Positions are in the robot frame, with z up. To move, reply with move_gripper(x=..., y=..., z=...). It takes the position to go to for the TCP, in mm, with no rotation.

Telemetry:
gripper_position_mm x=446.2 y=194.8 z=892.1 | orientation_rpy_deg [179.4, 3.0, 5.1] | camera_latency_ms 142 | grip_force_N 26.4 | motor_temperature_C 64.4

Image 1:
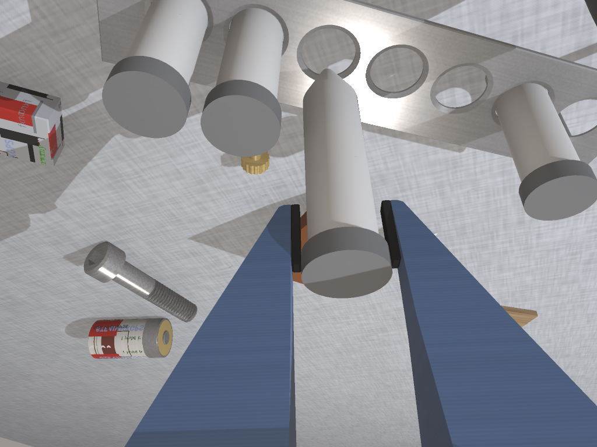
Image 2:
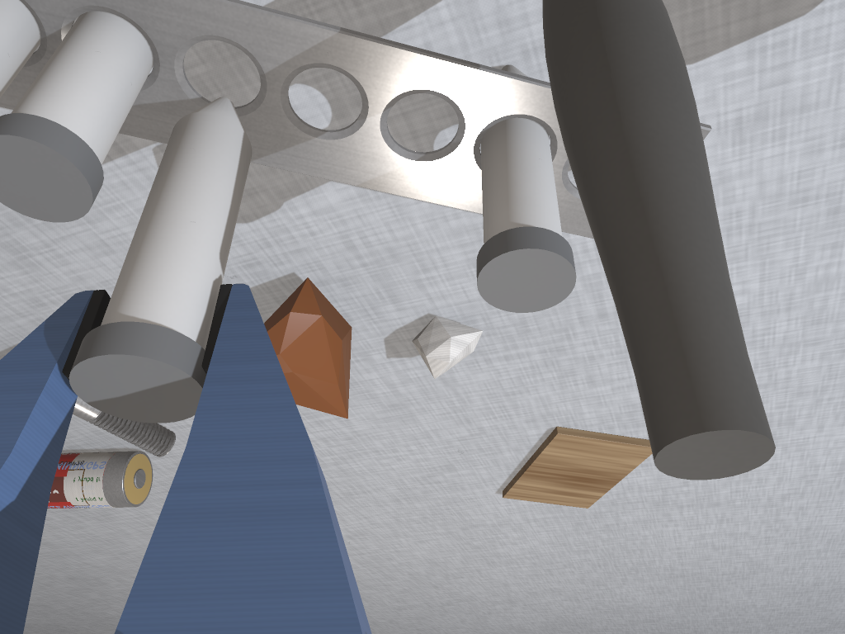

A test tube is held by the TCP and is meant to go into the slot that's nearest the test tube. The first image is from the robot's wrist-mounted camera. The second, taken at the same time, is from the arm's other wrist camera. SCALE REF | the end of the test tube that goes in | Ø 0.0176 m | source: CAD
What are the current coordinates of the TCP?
x=446.2 y=194.8 z=892.1
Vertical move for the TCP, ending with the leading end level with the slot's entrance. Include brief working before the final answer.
Now at x=446.2 y=194.8 z=892.1
Move by x=0.0 y=0.0 z=-2.2
x: 446.2 + 0.0 = 446.2
y: 194.8 + 0.0 = 194.8
z: 892.1 - 2.2 = 889.9
Answer: move_gripper(x=446.2, y=194.8, z=889.9)
